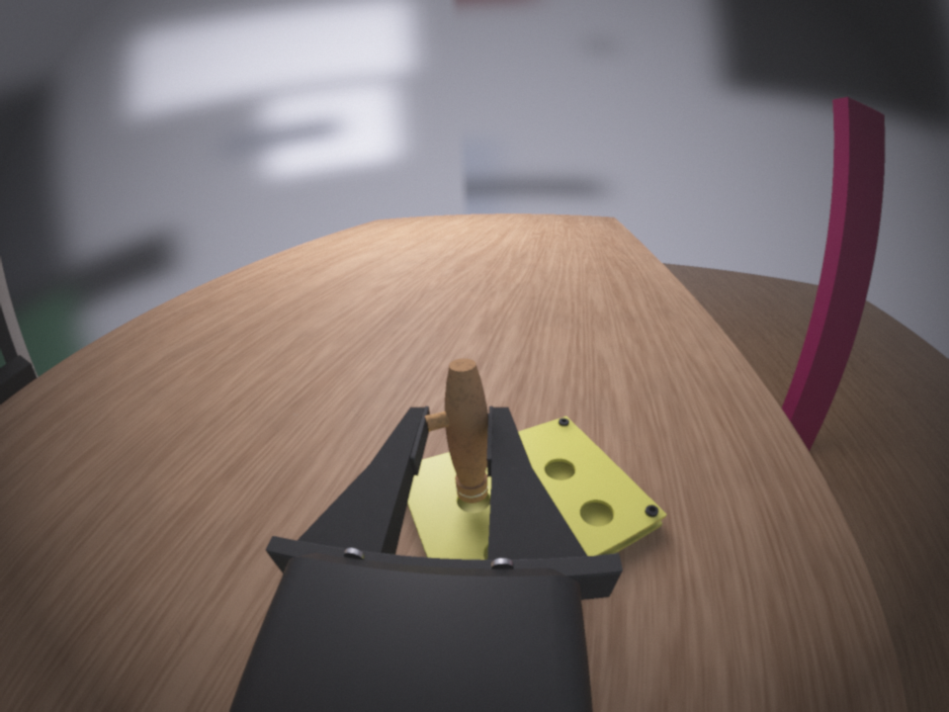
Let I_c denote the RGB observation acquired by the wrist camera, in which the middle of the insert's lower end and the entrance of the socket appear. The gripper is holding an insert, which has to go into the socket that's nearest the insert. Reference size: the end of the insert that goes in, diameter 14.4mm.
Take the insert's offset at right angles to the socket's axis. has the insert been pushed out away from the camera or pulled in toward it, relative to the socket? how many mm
pulled in toward the camera, 1.9 mm
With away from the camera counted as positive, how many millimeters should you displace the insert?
1.9 mm
